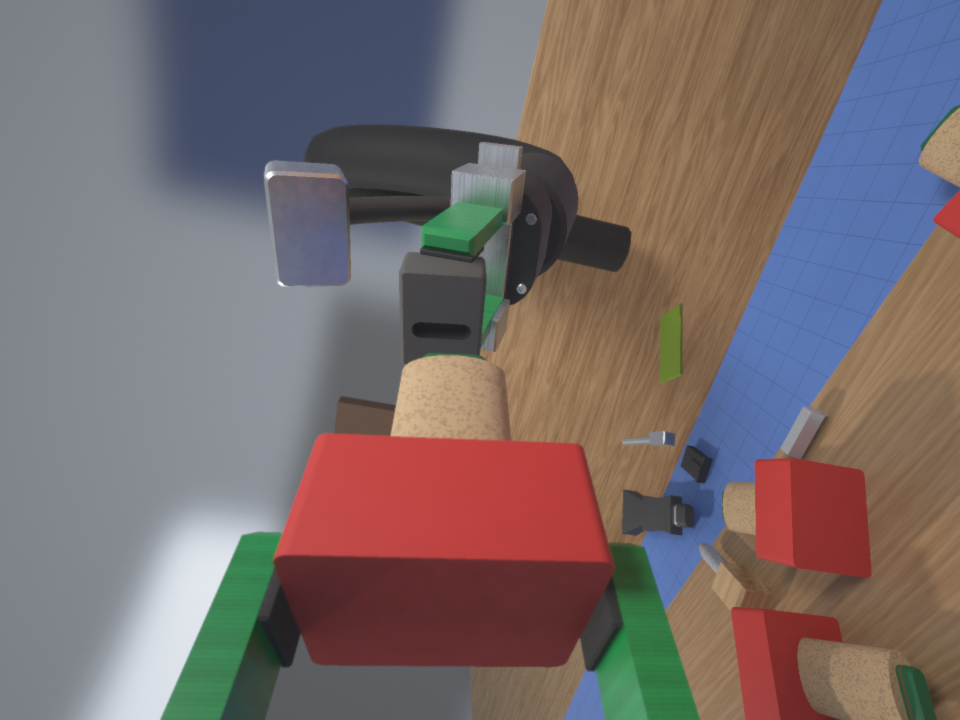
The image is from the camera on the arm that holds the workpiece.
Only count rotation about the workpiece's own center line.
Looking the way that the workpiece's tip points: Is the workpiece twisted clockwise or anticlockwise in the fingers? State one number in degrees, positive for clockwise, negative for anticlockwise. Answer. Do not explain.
0
